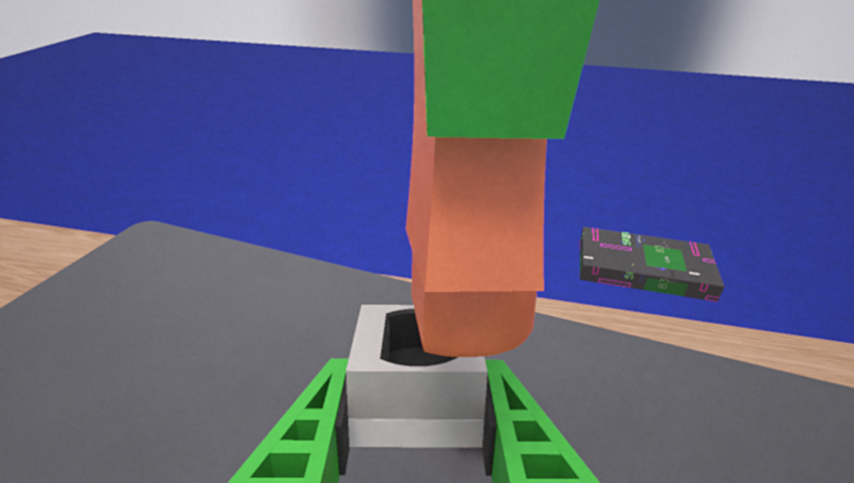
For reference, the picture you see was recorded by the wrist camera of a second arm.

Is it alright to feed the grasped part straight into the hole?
Not yet. Swing the grasped part's tail end 5.3° to the near side, pivoting on its leading end. Roll it 5.6° clockwise, as seen from its tail end. Move the grasped part 9 mm left and 40 mm to the far side. Then guide it straight in.
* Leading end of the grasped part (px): (457, 323)
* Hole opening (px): (417, 334)
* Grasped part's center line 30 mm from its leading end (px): (466, 163)
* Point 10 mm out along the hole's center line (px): (417, 302)
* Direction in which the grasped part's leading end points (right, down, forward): [-0.03, 0.97, 0.26]
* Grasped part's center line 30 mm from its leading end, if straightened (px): (464, 165)
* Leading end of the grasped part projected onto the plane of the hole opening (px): (452, 436)
